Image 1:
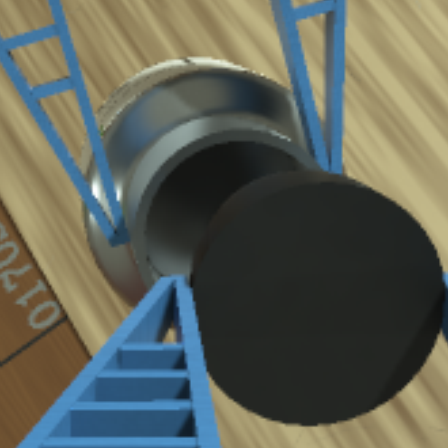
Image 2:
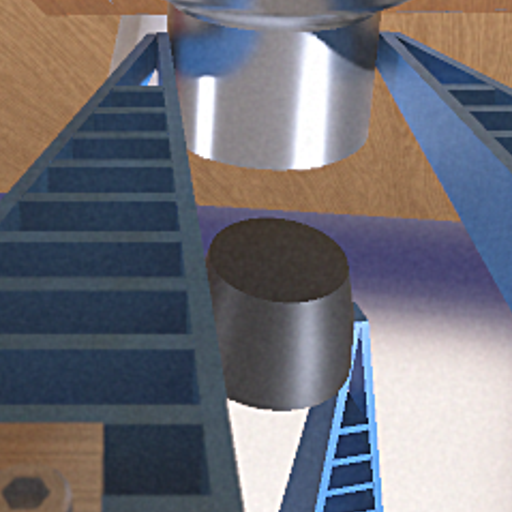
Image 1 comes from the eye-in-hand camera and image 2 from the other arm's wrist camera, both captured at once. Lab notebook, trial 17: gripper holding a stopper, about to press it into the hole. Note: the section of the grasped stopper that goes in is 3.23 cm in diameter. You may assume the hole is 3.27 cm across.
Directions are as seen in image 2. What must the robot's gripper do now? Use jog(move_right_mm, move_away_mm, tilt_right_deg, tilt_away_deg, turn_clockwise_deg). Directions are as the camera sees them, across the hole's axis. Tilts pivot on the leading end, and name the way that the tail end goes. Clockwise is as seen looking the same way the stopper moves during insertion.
jog(-4.0, 0.1, 2, -4, 0)
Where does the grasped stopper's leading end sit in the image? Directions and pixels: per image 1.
(289, 259)
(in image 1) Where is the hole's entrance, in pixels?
(238, 236)
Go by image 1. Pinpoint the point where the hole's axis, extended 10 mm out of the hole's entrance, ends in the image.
(247, 247)
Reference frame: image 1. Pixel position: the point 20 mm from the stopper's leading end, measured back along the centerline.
(313, 301)
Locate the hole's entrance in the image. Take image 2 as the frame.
(265, 122)
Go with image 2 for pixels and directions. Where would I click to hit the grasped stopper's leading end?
(278, 257)
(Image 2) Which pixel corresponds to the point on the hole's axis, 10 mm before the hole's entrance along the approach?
(262, 170)
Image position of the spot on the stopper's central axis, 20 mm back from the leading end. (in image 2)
(268, 336)
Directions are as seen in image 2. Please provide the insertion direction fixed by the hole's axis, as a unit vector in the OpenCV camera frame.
[-0.01, -0.91, -0.41]
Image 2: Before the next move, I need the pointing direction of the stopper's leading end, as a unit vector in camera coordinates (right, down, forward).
[0.02, -0.88, -0.48]
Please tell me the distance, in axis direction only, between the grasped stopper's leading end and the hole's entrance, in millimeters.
28.7 mm
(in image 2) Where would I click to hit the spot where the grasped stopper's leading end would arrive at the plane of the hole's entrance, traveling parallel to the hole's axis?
(287, 124)
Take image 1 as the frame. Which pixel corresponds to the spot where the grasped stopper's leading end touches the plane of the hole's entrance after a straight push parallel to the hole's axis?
(259, 225)
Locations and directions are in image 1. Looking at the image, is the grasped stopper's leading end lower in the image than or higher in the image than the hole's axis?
higher
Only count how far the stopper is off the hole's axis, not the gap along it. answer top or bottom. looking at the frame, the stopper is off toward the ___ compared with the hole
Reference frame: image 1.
top
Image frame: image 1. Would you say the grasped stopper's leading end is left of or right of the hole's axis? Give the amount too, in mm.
right, 3.6 mm
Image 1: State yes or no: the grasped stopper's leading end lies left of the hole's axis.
no
